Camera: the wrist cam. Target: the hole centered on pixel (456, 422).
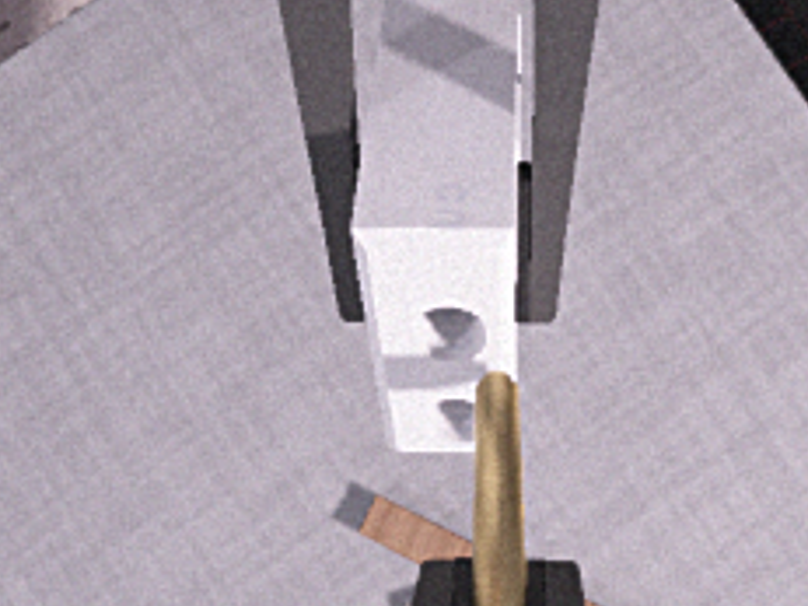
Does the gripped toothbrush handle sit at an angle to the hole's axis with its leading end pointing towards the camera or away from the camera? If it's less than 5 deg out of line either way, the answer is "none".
away

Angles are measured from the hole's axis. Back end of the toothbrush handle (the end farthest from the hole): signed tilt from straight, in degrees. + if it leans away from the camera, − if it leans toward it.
-18°

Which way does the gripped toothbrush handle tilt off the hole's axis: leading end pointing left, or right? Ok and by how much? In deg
left, 1 deg

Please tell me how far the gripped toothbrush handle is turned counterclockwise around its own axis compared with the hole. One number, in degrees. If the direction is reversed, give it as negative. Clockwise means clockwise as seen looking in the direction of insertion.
0

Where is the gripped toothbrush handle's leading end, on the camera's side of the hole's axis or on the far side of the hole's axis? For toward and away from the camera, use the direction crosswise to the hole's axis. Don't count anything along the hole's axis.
camera's side

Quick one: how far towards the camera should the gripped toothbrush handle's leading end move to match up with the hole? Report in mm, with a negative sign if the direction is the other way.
-15.2

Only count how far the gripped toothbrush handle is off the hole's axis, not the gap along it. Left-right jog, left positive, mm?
6.1 mm

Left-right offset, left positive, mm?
-6.1 mm

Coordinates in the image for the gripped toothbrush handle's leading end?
[496, 383]

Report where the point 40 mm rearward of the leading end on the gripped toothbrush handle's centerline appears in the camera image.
[499, 574]

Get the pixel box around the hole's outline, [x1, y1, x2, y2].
[423, 399, 489, 443]

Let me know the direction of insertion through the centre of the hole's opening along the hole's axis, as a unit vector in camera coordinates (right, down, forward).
[-0.01, -0.83, 0.55]

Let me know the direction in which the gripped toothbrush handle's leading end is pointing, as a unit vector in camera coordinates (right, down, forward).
[-0.05, -0.63, 0.78]

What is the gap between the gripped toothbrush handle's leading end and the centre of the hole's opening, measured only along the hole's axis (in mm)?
2.6 mm

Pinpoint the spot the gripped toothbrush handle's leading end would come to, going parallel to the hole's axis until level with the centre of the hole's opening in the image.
[497, 369]
